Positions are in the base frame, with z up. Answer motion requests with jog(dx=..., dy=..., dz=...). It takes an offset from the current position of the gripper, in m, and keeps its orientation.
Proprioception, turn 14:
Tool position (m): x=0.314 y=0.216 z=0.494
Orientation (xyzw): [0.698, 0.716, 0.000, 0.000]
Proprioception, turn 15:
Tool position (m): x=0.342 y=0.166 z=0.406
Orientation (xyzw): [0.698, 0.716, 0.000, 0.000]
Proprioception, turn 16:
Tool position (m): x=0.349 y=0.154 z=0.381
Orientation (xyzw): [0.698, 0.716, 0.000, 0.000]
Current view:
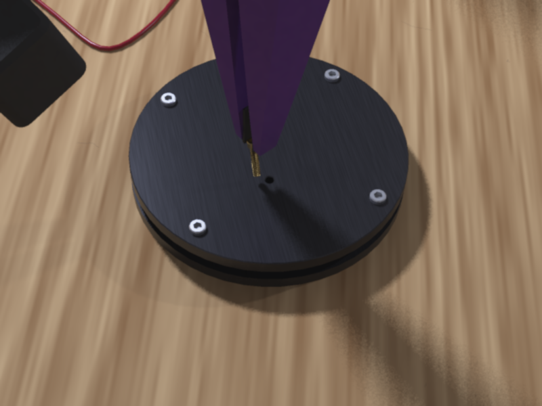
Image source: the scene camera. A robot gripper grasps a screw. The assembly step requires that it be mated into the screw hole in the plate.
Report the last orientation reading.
[0.698, 0.716, 0.000, 0.000]

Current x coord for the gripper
0.349

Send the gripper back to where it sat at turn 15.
jog(dx=-0.007, dy=0.012, dz=0.025)
